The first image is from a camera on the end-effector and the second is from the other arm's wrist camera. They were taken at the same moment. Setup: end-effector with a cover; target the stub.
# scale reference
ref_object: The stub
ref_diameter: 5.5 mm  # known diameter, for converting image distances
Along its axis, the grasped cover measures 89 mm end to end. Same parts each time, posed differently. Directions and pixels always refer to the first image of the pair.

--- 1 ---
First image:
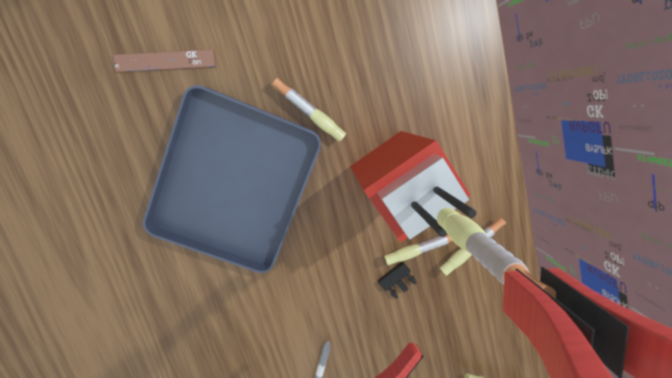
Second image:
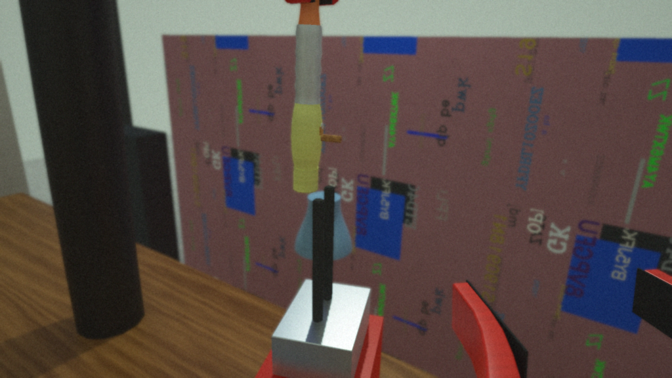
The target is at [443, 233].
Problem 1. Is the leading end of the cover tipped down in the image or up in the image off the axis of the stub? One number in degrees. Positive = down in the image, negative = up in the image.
-1
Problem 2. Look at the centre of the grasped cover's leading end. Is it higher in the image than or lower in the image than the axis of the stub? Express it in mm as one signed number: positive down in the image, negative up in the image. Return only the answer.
-10
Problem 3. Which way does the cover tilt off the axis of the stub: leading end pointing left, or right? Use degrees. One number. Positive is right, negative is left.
-1
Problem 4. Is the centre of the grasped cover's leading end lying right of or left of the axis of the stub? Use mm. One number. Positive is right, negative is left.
0
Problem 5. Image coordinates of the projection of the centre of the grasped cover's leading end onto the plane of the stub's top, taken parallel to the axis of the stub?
[445, 216]
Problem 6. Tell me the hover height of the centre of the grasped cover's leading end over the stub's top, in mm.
2 mm

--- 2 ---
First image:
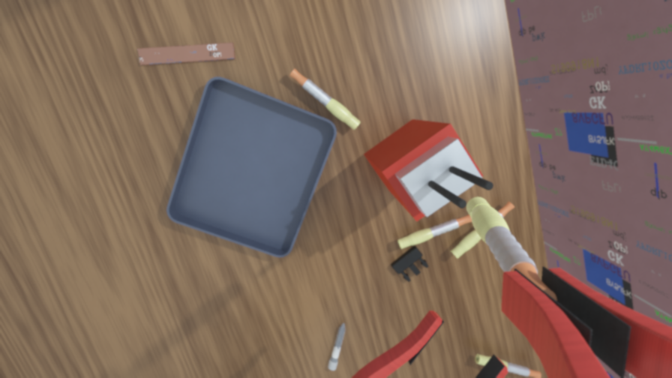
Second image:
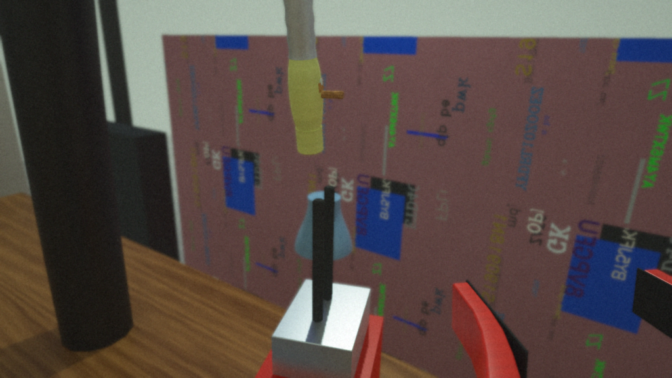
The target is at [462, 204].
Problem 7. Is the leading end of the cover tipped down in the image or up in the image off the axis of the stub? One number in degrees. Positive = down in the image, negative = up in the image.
-6
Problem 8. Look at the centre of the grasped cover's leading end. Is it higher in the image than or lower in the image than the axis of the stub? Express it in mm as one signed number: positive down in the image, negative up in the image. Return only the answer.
-5
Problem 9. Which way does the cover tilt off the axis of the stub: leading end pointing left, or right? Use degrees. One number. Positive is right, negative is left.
+10
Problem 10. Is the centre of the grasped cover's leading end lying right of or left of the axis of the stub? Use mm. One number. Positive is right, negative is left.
-1
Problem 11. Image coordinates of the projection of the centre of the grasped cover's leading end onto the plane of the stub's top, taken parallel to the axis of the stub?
[461, 197]
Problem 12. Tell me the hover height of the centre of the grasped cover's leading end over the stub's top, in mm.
22 mm

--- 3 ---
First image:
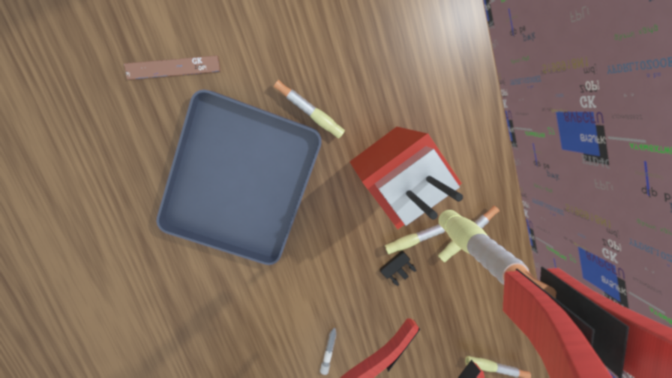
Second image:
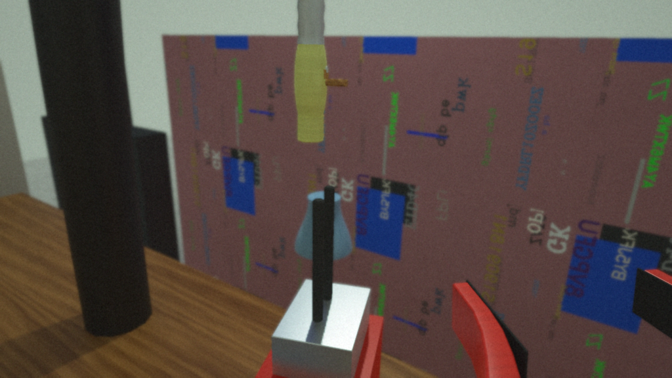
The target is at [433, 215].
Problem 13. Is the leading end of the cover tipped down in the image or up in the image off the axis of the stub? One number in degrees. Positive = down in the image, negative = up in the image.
0
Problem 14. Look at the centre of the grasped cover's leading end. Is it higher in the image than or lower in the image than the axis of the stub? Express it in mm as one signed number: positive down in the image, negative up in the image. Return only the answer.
-6
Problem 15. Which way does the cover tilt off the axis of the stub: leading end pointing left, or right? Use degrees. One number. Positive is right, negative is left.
0
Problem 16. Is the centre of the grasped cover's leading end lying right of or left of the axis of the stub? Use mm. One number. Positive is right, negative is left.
0
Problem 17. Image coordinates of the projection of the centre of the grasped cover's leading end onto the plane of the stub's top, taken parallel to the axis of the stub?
[433, 207]
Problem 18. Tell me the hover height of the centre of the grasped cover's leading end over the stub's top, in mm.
27 mm

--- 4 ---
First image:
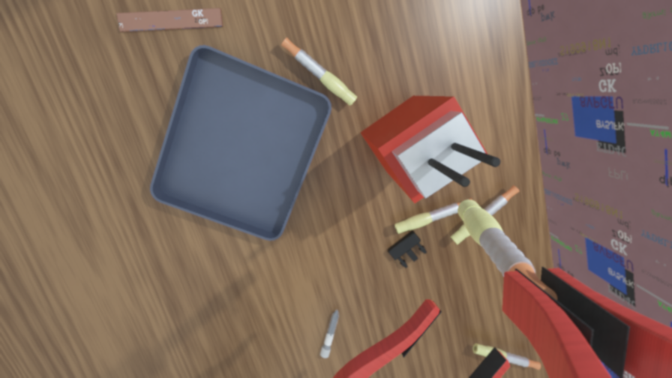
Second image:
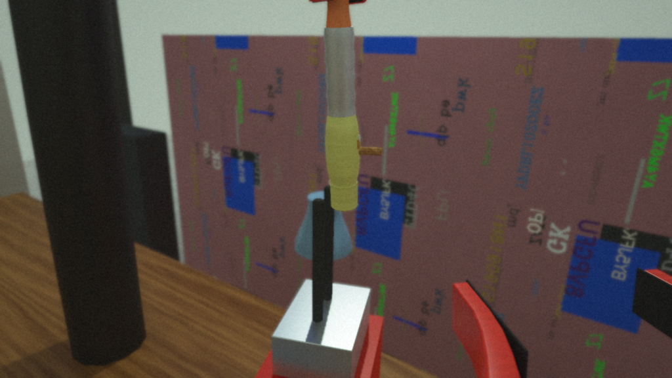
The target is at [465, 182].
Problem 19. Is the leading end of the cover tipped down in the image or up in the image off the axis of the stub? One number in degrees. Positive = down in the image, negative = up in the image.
-2
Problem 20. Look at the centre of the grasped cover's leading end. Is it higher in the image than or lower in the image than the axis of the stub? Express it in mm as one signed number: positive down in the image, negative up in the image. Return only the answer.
+15
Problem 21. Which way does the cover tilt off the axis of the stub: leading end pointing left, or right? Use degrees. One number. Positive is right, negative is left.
+7
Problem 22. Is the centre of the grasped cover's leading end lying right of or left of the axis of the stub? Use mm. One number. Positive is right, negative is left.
+2
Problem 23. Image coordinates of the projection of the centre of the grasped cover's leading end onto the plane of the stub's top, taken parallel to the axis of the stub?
[467, 208]
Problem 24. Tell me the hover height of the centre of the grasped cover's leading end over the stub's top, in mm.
1 mm
